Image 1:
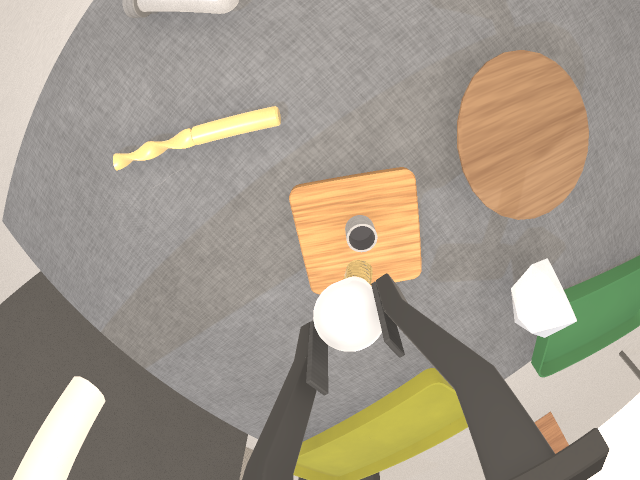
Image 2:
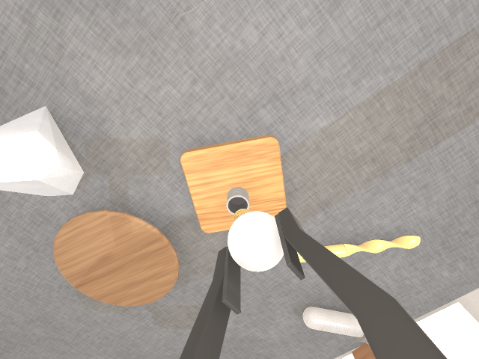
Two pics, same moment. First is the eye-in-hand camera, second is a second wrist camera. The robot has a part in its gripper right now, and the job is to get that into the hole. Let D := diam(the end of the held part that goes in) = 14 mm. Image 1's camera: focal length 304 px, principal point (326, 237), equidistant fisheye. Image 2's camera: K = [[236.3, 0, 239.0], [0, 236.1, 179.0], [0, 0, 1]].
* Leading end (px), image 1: (359, 269)
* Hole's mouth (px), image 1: (362, 238)
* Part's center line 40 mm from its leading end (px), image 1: (346, 329)
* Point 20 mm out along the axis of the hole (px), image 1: (365, 253)
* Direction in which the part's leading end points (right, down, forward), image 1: [0.22, -0.55, 0.81]
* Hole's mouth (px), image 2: (237, 205)
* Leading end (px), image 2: (242, 217)
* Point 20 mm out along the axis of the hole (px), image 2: (237, 219)
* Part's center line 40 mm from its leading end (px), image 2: (261, 247)
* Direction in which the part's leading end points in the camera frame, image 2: [-0.22, -0.23, 0.95]
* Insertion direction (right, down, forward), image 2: [0.00, -0.41, 0.91]
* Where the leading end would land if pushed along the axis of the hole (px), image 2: (242, 198)
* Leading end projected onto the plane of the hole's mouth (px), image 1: (355, 247)
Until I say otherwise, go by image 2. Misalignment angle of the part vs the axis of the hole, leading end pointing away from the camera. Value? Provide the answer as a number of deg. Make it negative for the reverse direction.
10
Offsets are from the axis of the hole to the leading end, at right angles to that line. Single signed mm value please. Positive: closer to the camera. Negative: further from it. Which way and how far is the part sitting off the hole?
5.9
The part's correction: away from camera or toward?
Away from the camera.
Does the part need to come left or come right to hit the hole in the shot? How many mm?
Left, 3.6 mm
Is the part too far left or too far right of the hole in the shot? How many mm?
Right, 3.6 mm
